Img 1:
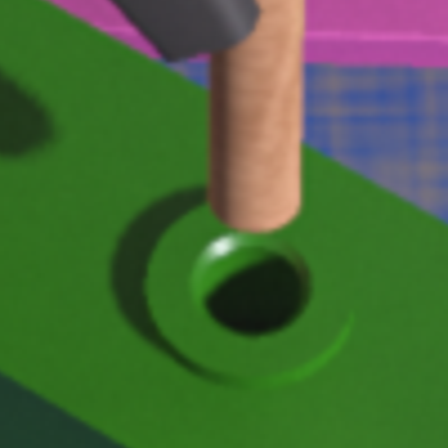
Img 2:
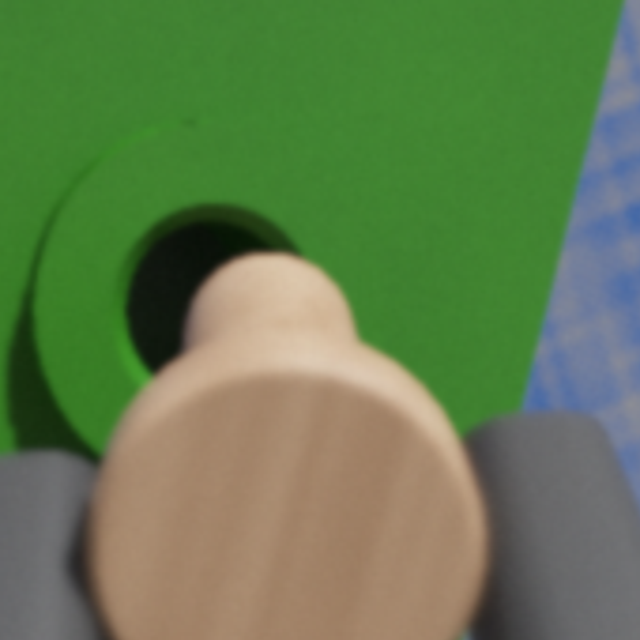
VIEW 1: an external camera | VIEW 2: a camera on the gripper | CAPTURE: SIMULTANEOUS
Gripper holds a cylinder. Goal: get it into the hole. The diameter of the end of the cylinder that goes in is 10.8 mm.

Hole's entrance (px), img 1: [251, 284]
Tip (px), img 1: [254, 209]
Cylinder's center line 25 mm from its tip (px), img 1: [255, 50]
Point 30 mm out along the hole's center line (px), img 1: [257, 153]
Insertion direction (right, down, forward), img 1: [0.05, 0.47, 0.88]
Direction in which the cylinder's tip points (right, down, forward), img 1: [0.05, 0.67, 0.74]
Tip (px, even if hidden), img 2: [268, 336]
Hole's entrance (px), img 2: [214, 312]
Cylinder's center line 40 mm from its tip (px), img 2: [281, 499]
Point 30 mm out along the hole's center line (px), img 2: [327, 352]
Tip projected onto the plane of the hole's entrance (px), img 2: [210, 315]
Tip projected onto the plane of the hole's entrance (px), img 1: [250, 282]

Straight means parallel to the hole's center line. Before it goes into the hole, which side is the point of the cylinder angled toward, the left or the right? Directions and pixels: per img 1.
It's angled toward the right.

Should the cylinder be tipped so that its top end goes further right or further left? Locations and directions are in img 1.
right

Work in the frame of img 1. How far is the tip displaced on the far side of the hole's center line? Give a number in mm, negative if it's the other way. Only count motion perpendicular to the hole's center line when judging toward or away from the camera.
+0.4

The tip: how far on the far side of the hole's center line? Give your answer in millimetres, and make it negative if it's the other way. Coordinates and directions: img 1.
+0.4

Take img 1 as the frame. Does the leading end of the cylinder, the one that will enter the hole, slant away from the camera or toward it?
toward

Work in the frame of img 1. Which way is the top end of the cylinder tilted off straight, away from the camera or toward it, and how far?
Away from the camera, 15 degrees

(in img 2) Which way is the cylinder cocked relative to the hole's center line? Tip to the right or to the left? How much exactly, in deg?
Right, 13°
